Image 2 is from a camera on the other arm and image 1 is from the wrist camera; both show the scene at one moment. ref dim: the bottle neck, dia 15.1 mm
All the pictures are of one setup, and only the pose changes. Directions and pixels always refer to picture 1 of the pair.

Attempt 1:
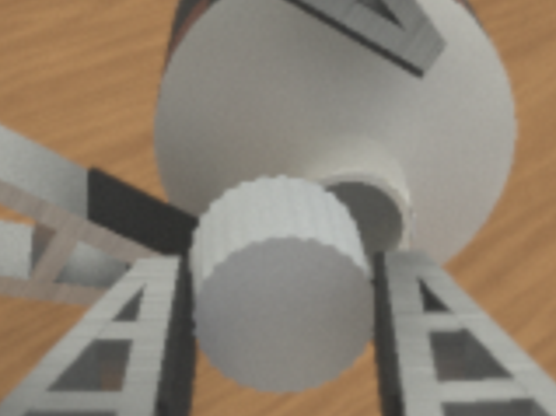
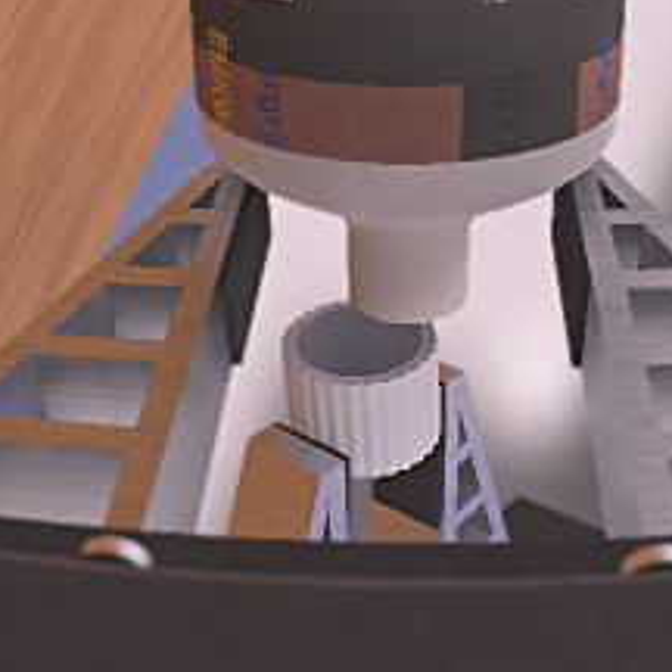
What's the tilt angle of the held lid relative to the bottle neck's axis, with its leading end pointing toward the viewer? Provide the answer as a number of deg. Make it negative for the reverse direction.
-0.2
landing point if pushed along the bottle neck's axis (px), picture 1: (275, 240)

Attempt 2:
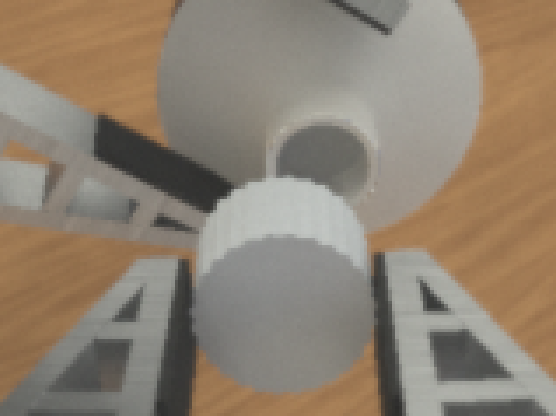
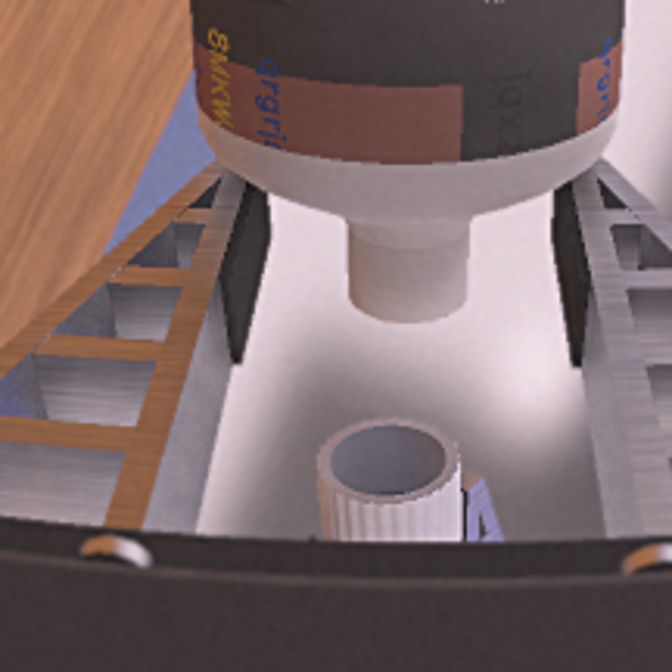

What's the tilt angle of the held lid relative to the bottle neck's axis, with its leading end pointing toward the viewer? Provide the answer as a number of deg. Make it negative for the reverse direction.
-1.9
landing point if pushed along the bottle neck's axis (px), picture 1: (284, 166)

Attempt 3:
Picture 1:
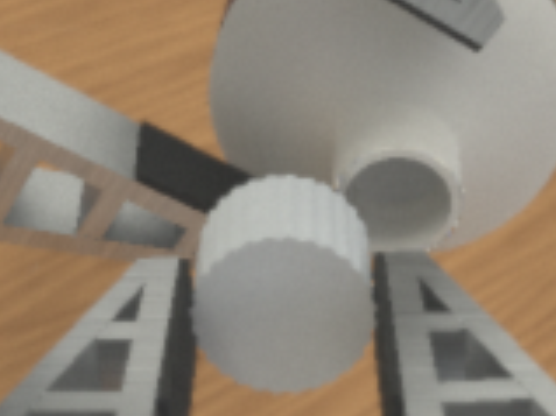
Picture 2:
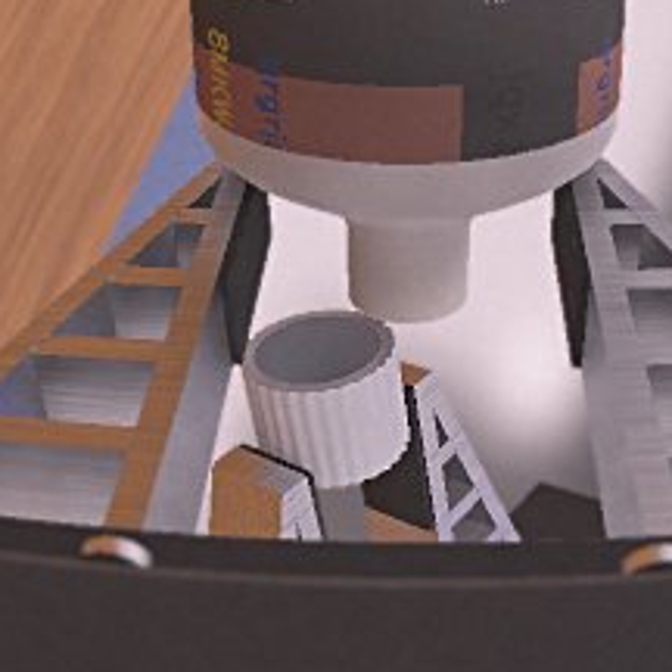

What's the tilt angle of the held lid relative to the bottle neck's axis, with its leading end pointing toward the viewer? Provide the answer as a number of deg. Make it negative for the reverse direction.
-5.7
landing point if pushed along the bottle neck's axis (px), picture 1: (285, 235)

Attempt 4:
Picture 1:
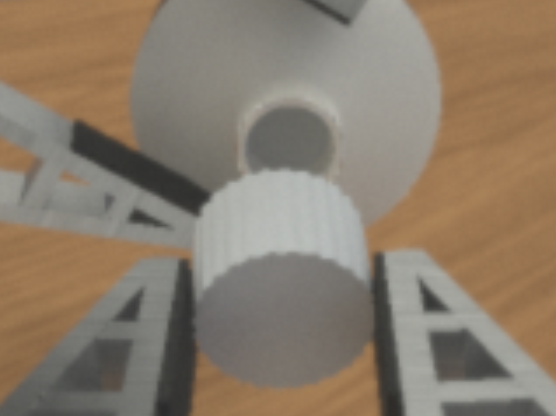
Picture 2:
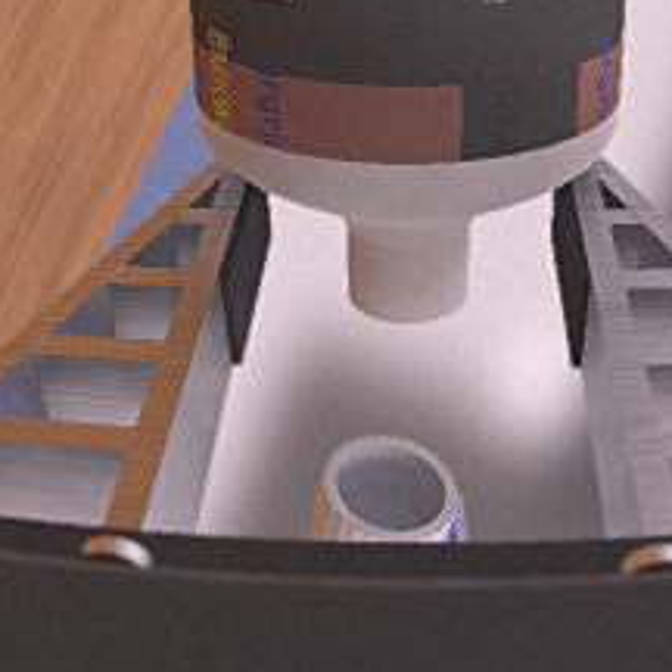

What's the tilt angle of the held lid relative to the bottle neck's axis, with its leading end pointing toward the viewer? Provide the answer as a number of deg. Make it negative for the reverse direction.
17.3
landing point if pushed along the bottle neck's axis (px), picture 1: (274, 159)
